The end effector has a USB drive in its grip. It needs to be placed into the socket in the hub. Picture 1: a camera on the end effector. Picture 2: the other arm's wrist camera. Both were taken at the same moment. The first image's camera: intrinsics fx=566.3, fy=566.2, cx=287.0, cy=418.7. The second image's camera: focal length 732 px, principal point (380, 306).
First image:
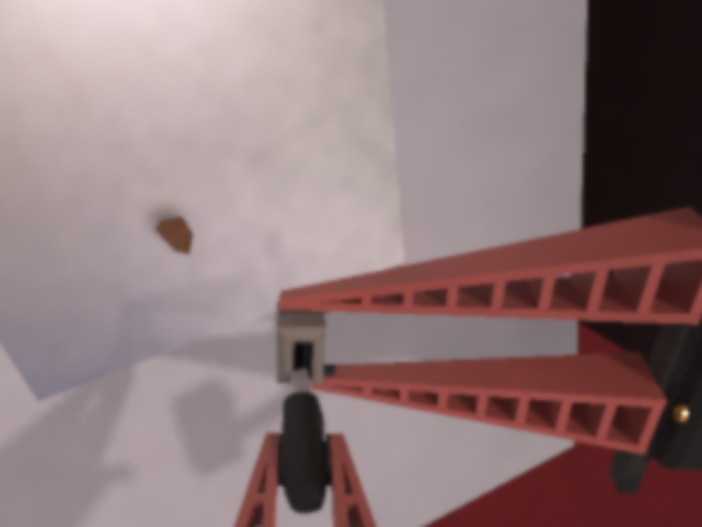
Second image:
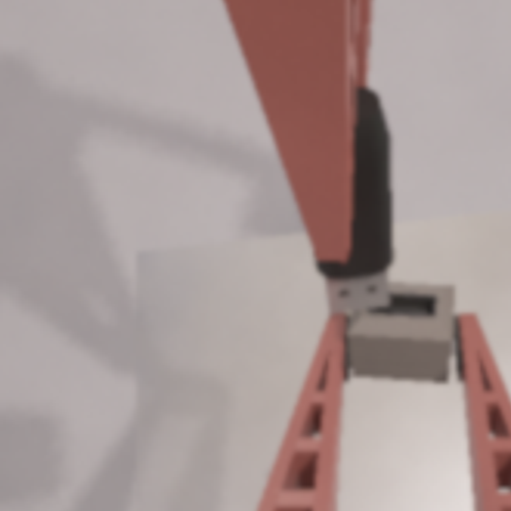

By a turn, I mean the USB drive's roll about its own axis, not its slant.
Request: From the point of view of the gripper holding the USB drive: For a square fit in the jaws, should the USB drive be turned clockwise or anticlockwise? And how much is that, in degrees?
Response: Clockwise, 15.4°
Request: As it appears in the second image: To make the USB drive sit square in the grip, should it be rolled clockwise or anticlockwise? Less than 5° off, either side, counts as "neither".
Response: Clockwise
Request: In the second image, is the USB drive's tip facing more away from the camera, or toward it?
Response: Away
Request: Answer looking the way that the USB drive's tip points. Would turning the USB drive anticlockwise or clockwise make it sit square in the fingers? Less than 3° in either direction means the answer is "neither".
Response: Clockwise
